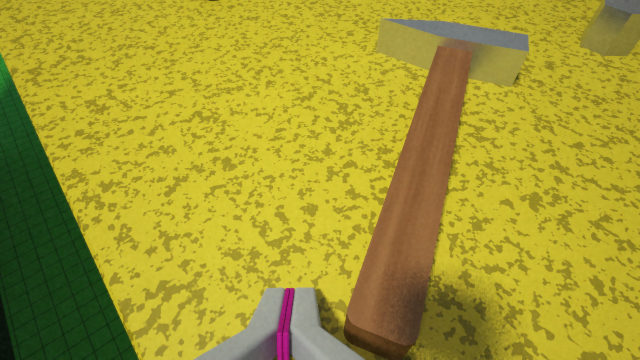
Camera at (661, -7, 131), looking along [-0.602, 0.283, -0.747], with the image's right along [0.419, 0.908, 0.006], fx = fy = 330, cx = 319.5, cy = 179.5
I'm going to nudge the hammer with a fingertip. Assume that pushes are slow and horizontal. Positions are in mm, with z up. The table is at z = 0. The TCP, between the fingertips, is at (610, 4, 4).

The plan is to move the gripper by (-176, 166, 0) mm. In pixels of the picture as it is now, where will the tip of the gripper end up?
(396, 33)

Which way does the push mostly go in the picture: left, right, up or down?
up

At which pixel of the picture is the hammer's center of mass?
(456, 59)

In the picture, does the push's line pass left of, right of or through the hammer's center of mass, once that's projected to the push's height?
Left of it

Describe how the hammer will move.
It slides, and turns clockwise by about 30° (seen from above).

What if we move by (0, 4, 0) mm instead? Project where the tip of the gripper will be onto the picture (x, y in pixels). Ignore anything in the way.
(298, 296)

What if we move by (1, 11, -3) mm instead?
(316, 294)

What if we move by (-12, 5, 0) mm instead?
(290, 268)

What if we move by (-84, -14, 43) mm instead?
(183, 100)
